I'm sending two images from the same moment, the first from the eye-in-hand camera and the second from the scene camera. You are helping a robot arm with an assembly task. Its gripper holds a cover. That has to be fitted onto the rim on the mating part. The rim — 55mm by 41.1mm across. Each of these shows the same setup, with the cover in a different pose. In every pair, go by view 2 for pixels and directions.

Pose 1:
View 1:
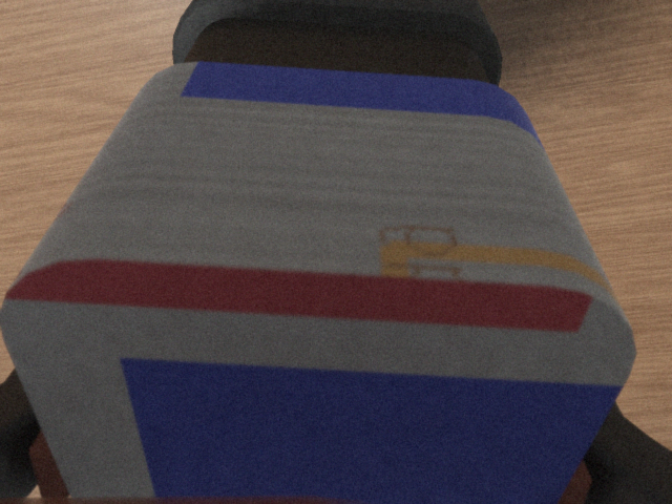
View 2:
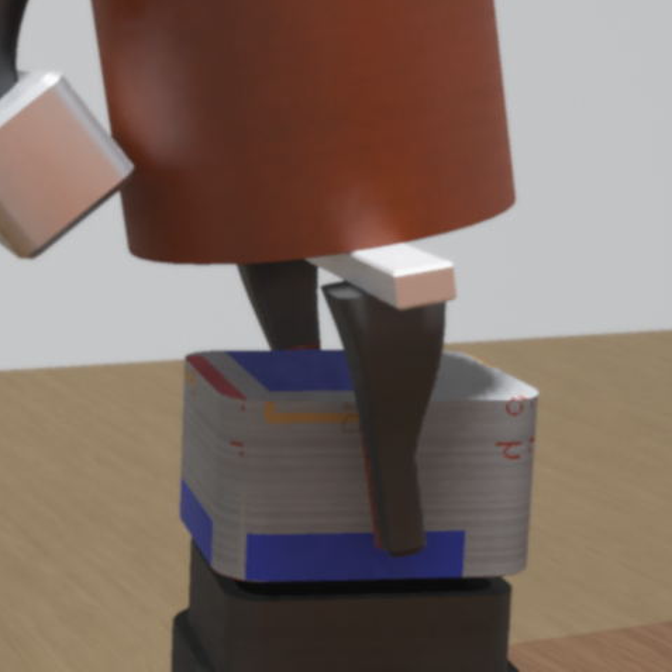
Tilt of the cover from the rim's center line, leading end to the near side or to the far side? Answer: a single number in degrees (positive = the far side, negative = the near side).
0
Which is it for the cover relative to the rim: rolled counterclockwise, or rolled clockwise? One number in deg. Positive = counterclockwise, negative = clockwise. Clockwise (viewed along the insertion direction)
0
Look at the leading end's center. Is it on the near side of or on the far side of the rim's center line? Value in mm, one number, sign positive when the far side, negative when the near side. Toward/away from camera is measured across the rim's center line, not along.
0.0
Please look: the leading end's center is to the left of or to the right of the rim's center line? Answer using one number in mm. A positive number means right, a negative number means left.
0.0
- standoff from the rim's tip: 4.4 mm

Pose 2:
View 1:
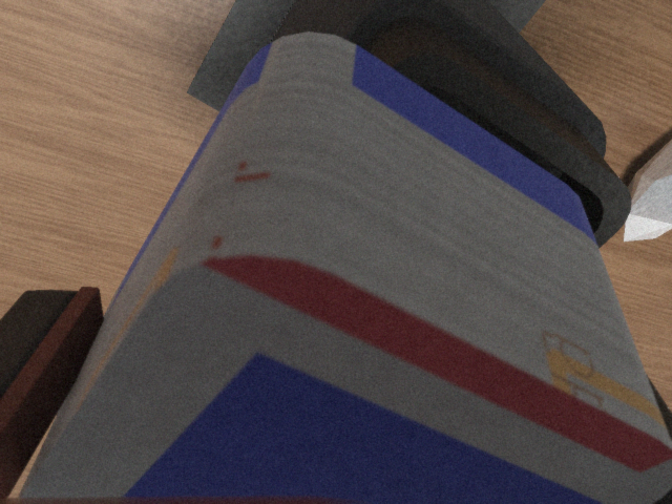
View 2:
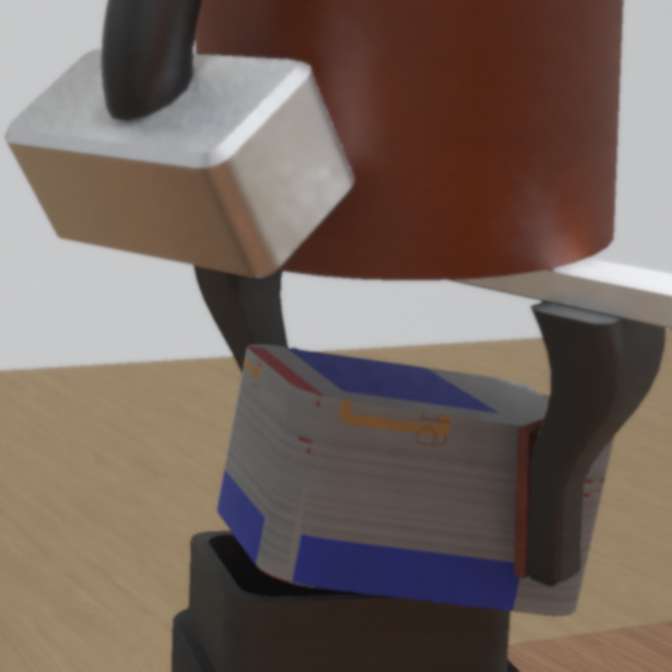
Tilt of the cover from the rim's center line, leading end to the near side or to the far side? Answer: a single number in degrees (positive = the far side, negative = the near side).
-2
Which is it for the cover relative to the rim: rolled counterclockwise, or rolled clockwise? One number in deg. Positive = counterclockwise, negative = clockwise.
1
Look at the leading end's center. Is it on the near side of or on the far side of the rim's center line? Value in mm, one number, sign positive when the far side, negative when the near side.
-10.0
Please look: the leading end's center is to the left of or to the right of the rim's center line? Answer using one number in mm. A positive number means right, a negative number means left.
8.1
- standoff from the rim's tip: 4.7 mm
